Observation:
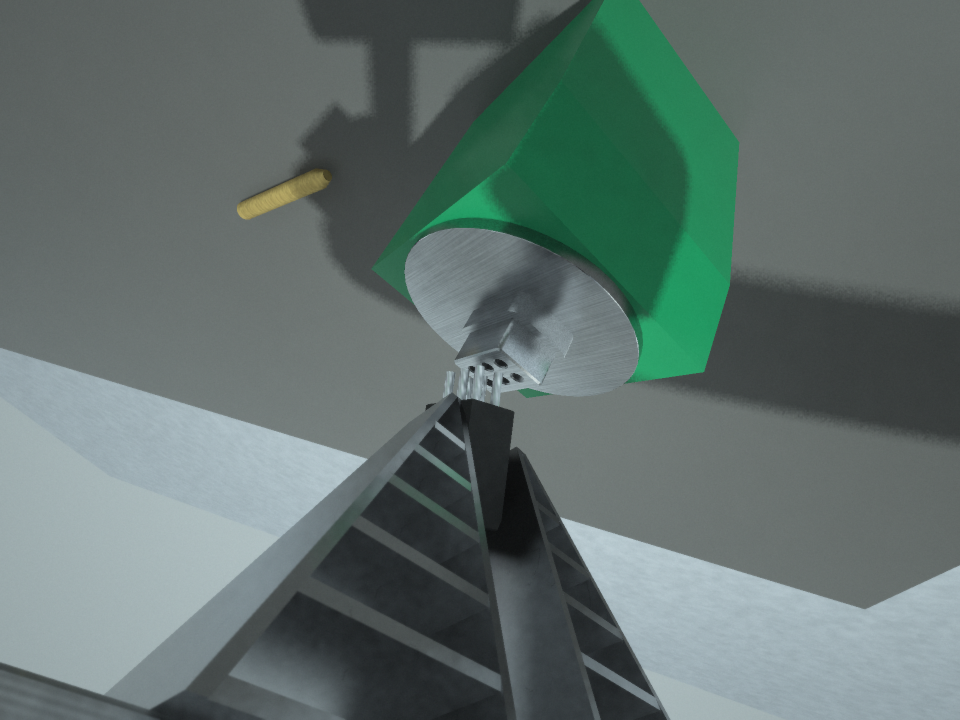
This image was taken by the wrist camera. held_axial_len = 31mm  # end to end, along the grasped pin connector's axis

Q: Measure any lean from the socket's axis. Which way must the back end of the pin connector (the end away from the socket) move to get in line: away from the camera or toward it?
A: Toward it

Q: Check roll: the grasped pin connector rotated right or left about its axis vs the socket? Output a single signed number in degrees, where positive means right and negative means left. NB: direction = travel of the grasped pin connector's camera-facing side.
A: 5.5
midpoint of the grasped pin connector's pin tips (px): (474, 372)
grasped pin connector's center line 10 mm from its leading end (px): (467, 418)
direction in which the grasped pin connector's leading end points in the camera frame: [0.14, -0.95, 0.29]
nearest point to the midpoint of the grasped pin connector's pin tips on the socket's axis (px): (489, 385)
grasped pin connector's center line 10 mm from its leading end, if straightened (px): (453, 411)
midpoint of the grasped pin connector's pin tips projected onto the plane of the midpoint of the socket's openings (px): (480, 361)
